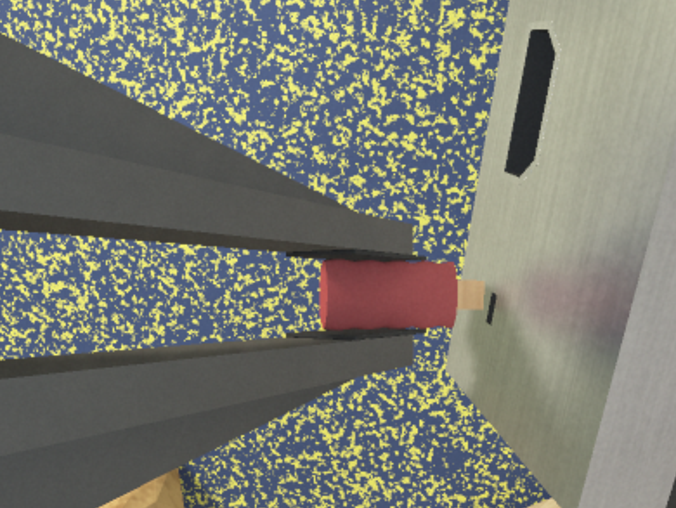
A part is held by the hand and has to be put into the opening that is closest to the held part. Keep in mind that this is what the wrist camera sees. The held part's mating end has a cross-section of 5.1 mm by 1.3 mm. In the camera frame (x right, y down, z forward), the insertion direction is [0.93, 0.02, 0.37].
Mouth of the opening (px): (491, 308)
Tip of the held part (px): (482, 294)
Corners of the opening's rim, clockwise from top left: (491, 291), (497, 295), (491, 326), (486, 321)
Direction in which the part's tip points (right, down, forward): [0.88, 0.00, 0.48]
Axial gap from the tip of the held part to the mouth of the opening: 1.3 mm
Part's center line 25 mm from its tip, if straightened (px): (344, 291)

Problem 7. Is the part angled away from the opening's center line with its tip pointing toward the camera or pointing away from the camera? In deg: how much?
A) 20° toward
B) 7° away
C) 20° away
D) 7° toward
B

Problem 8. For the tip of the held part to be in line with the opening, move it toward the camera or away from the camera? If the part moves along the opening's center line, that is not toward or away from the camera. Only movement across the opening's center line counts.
Toward

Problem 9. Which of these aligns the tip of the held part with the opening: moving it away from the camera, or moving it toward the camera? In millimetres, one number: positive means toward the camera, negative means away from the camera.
1.2

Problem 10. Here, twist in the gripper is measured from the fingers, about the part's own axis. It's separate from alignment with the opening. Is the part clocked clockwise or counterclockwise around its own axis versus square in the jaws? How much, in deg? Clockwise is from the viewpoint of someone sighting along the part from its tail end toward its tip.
Unclear from this view: somewhere between 10° clockwise and 19° counterclockwise. A closer look or another angle would help.

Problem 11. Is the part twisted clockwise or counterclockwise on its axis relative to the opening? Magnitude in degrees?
Unclear from this view: somewhere between 0° and 29° counterclockwise. I'd look again from closer, or from another side.
